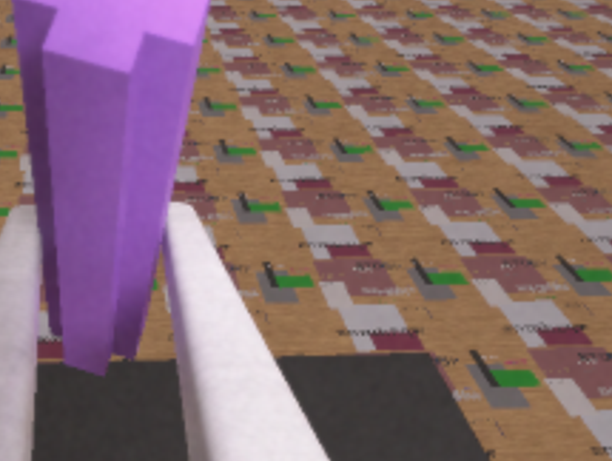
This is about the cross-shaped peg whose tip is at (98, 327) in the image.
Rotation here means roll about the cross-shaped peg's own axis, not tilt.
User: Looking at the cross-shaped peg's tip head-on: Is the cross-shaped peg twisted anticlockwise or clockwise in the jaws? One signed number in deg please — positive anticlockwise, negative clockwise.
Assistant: 19
